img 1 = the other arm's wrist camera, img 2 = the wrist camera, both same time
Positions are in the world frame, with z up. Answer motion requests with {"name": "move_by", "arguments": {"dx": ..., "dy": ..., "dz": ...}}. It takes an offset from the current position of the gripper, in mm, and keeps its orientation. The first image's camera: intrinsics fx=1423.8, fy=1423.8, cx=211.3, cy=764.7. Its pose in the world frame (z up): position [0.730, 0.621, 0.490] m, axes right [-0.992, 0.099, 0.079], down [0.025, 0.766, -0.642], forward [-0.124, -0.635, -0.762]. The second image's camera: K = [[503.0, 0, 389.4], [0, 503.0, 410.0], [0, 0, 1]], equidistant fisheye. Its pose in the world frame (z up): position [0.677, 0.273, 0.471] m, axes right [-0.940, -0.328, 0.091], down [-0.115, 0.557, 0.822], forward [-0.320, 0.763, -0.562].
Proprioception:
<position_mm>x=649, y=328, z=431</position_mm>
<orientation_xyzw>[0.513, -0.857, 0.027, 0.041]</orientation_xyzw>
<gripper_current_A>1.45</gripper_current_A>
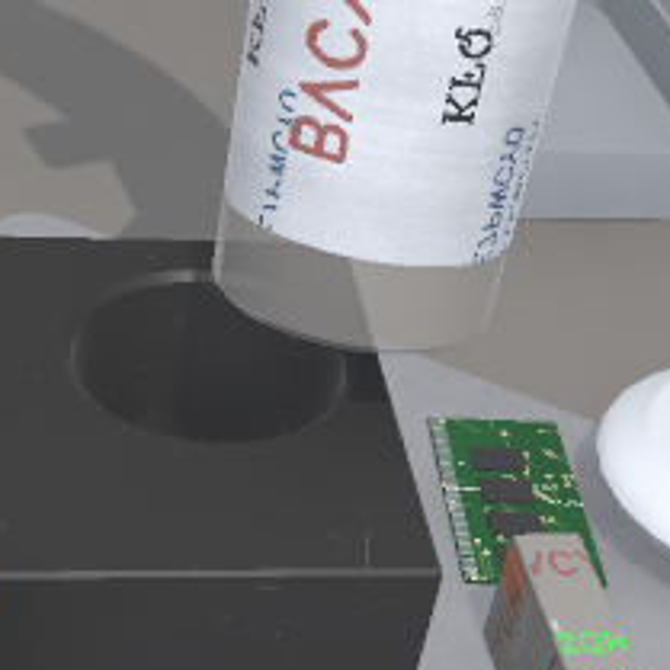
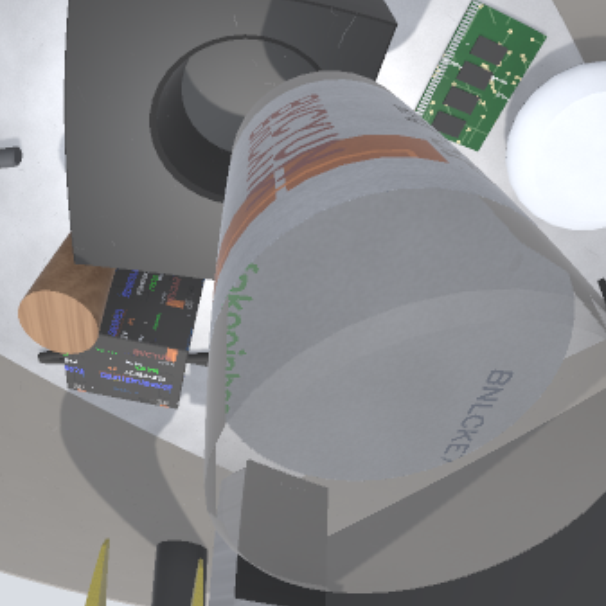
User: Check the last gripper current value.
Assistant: 1.45 A
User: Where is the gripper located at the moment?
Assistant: x=649, y=328, z=431
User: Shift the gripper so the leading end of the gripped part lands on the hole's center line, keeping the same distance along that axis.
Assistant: {"name": "move_by", "arguments": {"dx": 30, "dy": 0, "dz": 0}}
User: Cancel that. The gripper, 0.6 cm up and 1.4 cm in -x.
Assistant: {"name": "move_by", "arguments": {"dx": -14, "dy": 0, "dz": 6}}
